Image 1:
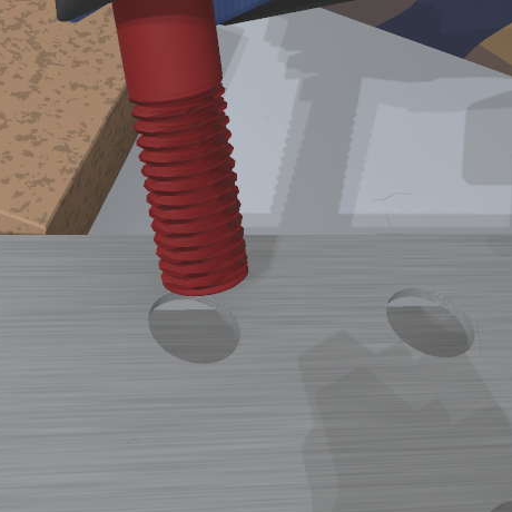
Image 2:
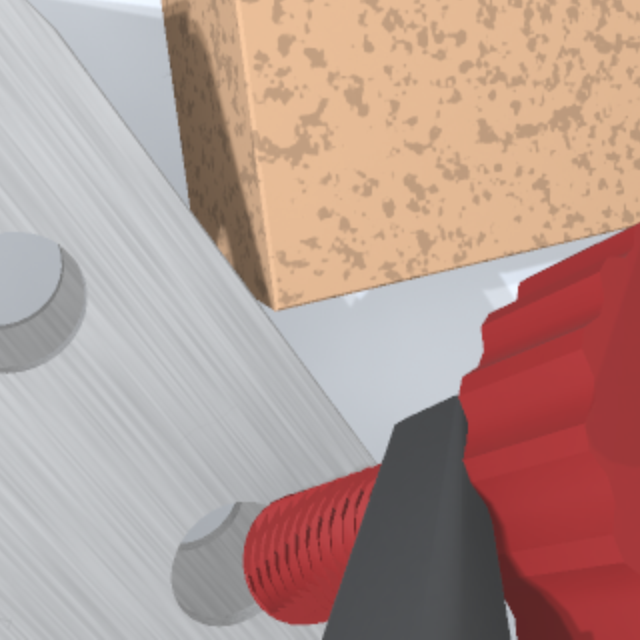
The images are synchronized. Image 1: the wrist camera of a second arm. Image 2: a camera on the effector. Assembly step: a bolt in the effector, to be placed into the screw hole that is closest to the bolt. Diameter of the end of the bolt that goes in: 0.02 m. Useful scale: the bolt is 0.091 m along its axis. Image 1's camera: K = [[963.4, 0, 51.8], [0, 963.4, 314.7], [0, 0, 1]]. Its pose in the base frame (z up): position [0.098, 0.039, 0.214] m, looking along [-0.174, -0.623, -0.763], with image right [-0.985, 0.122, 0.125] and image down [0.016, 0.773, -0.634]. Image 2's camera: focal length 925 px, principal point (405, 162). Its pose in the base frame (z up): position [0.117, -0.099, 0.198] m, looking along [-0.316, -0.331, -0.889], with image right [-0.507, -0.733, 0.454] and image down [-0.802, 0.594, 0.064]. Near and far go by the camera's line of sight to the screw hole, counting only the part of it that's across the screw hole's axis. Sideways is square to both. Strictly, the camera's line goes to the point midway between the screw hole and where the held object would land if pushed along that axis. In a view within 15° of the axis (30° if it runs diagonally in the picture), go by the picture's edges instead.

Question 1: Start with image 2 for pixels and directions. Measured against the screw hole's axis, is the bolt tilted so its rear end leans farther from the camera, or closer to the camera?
closer
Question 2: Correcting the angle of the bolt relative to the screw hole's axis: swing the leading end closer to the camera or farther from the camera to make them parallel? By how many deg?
closer, 19°
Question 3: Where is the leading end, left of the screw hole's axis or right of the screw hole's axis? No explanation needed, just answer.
right
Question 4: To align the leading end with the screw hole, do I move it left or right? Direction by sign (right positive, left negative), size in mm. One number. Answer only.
-8.1
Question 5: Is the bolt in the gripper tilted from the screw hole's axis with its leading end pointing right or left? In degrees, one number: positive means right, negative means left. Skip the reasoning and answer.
-24
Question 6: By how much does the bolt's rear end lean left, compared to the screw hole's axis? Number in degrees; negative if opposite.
-24
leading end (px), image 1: (205, 277)
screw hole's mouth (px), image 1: (194, 326)
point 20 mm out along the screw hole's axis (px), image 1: (217, 265)
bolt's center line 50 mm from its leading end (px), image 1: (170, 55)
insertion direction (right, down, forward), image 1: [-0.12, 0.63, 0.76]
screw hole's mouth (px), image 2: (234, 563)
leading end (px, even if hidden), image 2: (295, 558)
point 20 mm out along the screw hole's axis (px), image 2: (273, 624)
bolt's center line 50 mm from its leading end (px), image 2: (489, 514)
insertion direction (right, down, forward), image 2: [-0.45, -0.06, 0.89]
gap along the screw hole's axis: 7.4 mm
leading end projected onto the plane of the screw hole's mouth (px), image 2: (280, 539)
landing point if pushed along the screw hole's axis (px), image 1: (197, 298)
